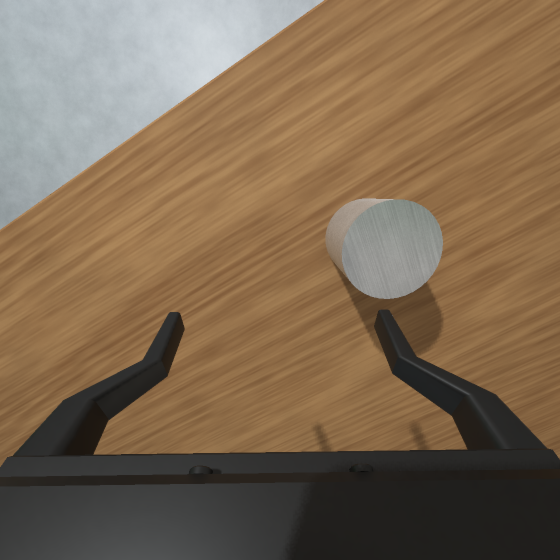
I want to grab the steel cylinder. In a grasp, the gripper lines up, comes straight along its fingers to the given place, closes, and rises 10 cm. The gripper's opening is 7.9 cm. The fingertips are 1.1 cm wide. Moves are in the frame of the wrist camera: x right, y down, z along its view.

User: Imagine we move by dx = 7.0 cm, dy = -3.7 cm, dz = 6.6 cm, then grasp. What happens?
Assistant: It's held firmly, and lifts cleanly.
